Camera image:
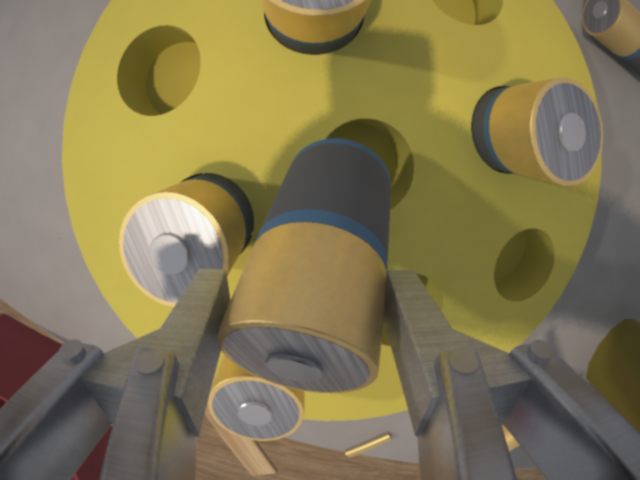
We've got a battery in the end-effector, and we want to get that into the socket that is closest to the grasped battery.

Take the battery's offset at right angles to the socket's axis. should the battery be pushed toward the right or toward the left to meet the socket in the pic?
toward the right
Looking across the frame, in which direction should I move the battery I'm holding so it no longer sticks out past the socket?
To the right.
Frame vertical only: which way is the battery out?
Toward the bottom
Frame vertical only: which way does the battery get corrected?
Toward the top
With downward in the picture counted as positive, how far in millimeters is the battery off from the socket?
+4.2 mm
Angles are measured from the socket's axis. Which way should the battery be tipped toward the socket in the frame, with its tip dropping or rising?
dropping
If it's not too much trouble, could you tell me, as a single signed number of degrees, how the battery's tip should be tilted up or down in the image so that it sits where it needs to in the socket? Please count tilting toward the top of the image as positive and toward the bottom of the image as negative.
-27.7°
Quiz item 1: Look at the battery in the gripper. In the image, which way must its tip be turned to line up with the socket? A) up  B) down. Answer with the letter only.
B
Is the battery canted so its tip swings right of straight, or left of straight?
Right
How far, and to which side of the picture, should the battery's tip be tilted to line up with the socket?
12.1° to the left
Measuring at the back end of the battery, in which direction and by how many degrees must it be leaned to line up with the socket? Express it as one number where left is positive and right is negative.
-12.1°
